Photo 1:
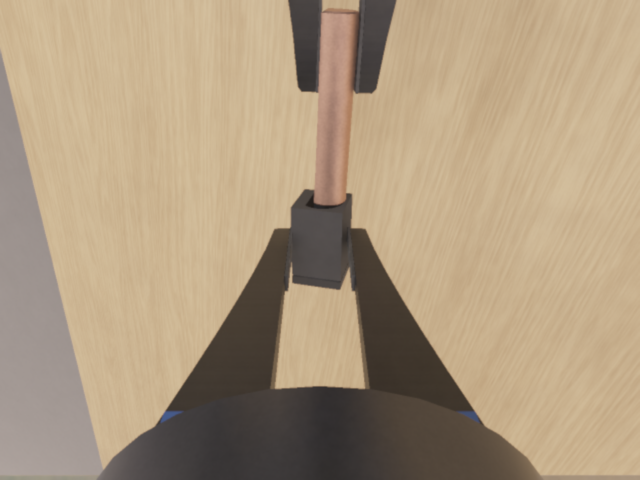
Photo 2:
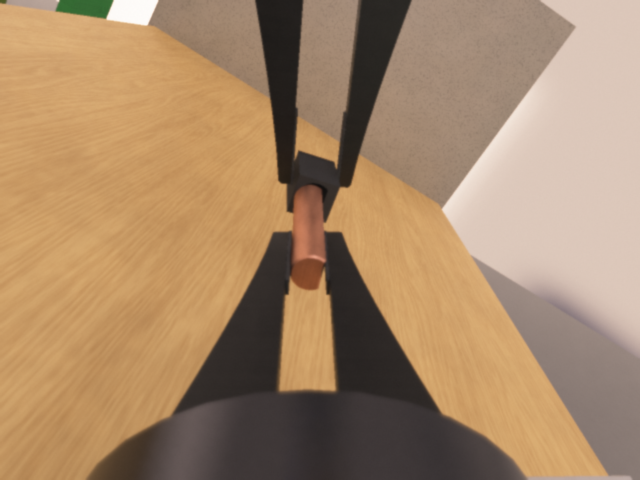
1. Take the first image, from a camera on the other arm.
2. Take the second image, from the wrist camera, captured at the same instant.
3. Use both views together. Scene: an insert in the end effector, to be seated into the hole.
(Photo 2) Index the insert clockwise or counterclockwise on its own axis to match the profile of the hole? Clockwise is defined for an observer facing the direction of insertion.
clockwise

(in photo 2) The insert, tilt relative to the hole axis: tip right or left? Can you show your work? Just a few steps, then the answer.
Tip at (309,199)
50 mm back along its center line: (310,254)
If it were straight, that would be at (315,257)
The difference has a component of 4.7 px left
At about 2.79 px/mm, that's 4.7 / 2.79 = 1.7 mm
Its back end leans asin(1.7 / 50) = 2° that way, so its tip points right
Answer: right

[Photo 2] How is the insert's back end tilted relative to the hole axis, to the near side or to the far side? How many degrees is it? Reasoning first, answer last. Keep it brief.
Tip at (309,199)
50 mm back along its center line: (310,254)
If it were straight, that would be at (315,257)
The difference has a component of 3.4 px to the near side
At about 2.38 px/mm, that's 3.4 / 2.38 = 1.4 mm
Its back end leans asin(1.4 / 50) = 2° that way, so its tip points to the far side
Answer: 2° to the near side

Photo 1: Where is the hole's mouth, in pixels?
(322,200)

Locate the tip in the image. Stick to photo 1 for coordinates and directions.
(326,198)

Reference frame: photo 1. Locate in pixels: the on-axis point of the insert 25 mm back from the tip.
(330,131)

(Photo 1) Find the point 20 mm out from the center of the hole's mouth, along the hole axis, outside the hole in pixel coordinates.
(322,147)

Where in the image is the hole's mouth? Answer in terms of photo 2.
(313,199)

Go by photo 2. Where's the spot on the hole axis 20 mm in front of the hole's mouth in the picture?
(315,219)

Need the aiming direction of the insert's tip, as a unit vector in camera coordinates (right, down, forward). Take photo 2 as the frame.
[-0.02, -0.47, 0.88]

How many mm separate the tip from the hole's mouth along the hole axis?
0.9 mm

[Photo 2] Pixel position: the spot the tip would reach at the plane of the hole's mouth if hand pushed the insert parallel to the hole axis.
(309,198)

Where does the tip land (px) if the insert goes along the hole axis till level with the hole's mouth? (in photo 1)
(326,200)
